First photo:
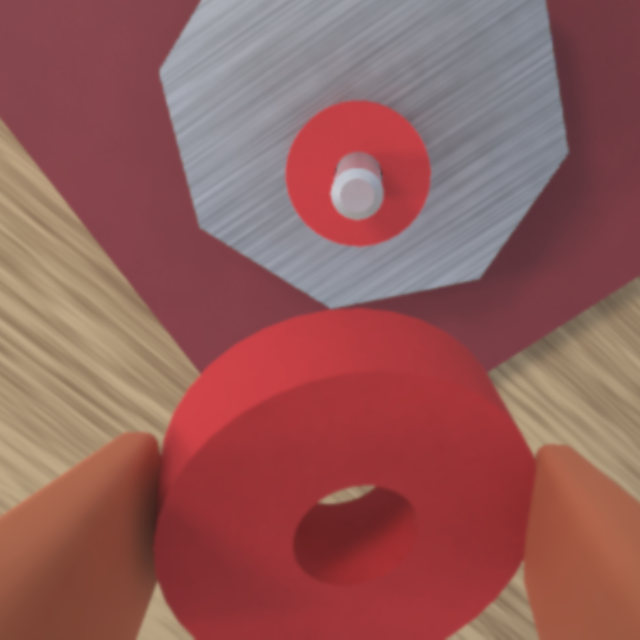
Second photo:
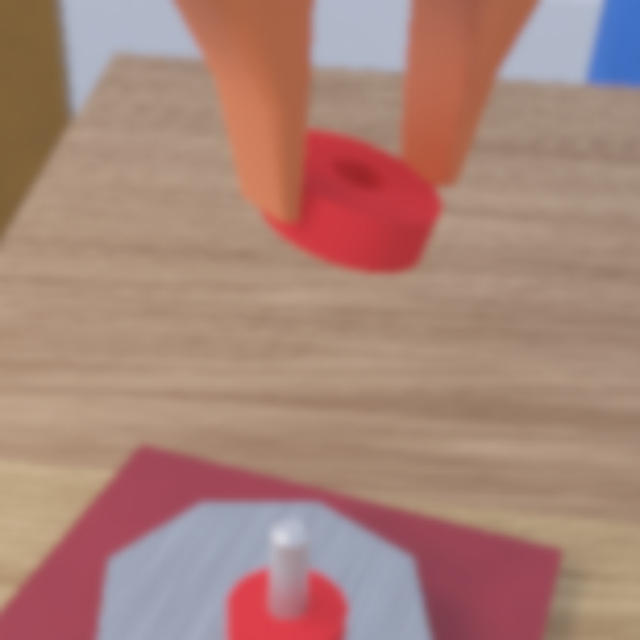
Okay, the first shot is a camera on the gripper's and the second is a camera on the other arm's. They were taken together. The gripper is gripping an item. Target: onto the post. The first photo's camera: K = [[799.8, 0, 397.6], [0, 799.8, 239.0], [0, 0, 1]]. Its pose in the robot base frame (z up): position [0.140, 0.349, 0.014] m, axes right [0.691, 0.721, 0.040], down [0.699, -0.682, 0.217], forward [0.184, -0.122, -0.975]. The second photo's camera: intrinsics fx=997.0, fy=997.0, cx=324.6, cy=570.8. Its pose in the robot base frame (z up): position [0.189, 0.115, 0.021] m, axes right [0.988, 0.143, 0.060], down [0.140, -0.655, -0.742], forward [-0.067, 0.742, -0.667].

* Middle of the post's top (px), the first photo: [357, 195]
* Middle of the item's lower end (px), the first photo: [338, 458]
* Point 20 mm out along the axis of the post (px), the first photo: [356, 212]
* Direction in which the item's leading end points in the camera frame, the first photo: [-0.22, -0.40, 0.89]
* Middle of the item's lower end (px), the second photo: [340, 225]
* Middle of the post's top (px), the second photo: [291, 527]
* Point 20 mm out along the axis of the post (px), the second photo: [294, 469]
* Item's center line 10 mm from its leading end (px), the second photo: [356, 181]
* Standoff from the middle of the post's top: 91.7 mm
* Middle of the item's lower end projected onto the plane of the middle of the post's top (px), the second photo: [316, 554]
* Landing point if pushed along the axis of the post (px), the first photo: [352, 255]

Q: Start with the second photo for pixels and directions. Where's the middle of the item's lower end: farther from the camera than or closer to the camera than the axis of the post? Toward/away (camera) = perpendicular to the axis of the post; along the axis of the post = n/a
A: Closer

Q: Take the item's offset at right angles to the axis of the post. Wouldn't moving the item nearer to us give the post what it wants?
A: No

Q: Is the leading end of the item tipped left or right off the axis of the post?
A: Left

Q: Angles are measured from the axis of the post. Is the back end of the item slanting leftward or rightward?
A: It slants rightward.
